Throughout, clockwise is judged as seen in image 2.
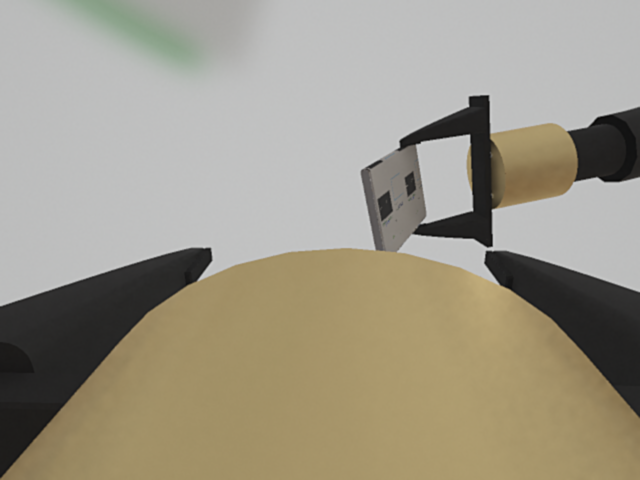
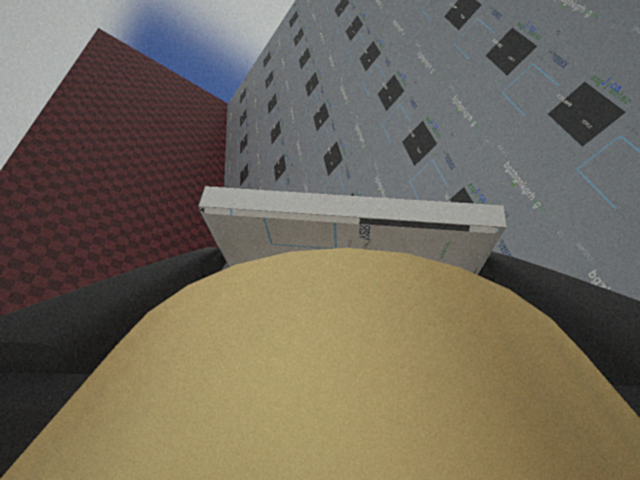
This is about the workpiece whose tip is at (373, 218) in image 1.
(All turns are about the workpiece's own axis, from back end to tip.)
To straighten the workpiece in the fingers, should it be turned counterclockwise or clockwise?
Counterclockwise

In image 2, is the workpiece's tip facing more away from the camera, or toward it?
Away
